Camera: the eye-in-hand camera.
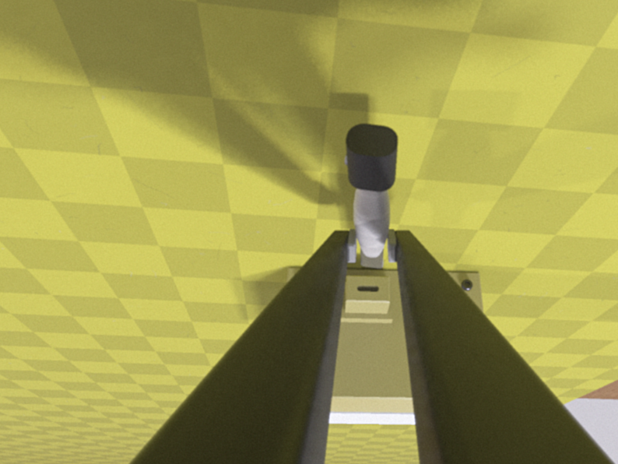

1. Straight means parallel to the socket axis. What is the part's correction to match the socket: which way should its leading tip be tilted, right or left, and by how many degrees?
Left, 4 degrees
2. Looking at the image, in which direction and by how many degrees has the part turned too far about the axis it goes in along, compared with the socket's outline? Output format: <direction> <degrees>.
clockwise 8
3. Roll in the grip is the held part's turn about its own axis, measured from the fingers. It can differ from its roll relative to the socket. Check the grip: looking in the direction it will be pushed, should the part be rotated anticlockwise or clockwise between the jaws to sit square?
It should be rotated anticlockwise between the jaws.
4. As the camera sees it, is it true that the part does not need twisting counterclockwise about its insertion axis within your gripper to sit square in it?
No
